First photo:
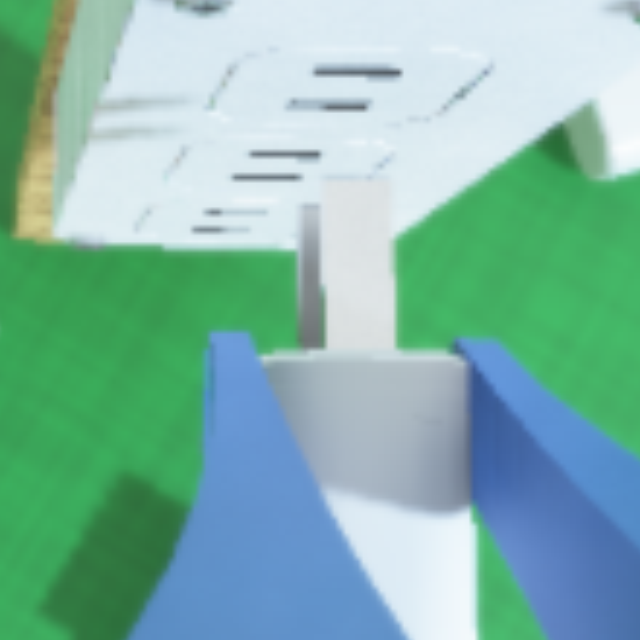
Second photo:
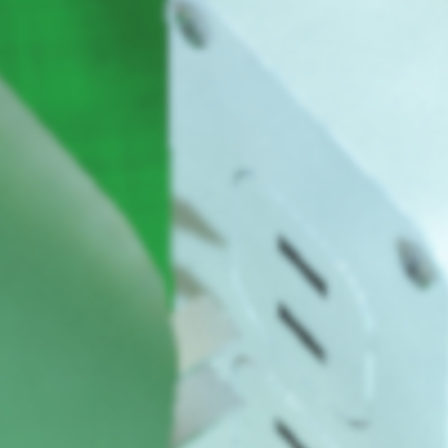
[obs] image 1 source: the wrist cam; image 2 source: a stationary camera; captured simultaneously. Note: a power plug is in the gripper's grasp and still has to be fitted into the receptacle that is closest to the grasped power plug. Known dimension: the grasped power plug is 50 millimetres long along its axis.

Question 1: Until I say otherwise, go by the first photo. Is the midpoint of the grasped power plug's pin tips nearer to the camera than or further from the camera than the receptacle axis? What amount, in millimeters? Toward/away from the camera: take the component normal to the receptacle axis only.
0 mm
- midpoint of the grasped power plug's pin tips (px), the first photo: [342, 190]
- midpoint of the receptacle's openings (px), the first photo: [342, 89]
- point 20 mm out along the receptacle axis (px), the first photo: [343, 296]
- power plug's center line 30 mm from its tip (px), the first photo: [347, 508]
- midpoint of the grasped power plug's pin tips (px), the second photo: [226, 349]
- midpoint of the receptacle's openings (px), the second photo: [301, 299]
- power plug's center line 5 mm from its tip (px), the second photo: [187, 375]
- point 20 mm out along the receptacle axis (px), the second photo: [147, 399]
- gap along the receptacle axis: 10 mm
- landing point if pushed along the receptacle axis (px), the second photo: [301, 301]
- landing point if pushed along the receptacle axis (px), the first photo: [341, 90]
